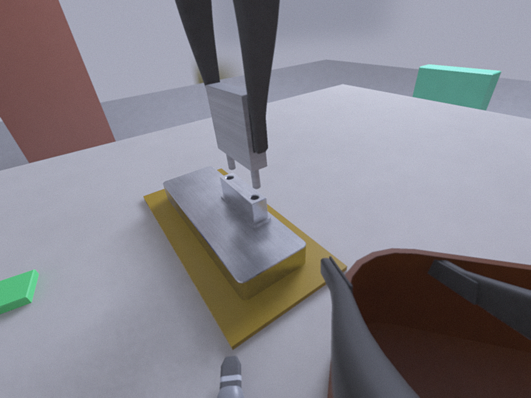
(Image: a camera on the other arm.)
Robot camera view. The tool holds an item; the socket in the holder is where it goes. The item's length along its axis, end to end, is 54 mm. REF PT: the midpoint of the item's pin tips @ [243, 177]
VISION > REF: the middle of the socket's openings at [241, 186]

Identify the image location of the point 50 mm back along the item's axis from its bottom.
[230, 96]
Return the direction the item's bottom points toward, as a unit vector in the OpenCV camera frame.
[0.10, 0.83, 0.54]
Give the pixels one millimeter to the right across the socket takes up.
1.5
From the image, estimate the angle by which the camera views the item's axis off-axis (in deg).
62°
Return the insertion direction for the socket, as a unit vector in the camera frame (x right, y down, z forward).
[0.07, 0.82, 0.57]
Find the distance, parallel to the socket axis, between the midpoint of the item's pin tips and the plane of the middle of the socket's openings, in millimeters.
10.3 mm
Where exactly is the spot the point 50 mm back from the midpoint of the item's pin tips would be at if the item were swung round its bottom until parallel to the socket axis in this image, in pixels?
[233, 96]
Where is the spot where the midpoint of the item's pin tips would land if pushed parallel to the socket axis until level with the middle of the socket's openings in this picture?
[245, 190]
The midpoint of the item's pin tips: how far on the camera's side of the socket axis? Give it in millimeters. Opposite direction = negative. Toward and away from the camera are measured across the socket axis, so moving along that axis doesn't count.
6.0
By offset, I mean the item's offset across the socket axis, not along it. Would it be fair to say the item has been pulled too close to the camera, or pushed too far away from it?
pulled
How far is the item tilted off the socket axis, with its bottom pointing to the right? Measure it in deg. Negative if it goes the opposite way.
1
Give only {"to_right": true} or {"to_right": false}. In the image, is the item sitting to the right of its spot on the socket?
{"to_right": true}
